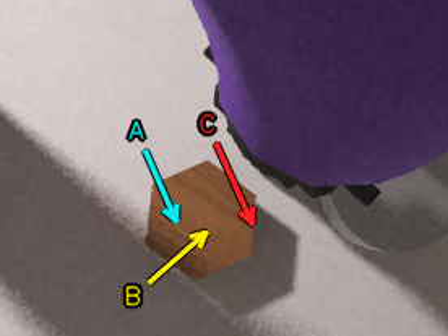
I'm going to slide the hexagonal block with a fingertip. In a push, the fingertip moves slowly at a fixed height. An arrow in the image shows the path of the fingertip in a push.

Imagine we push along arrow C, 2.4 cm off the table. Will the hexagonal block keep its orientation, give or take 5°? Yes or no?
No
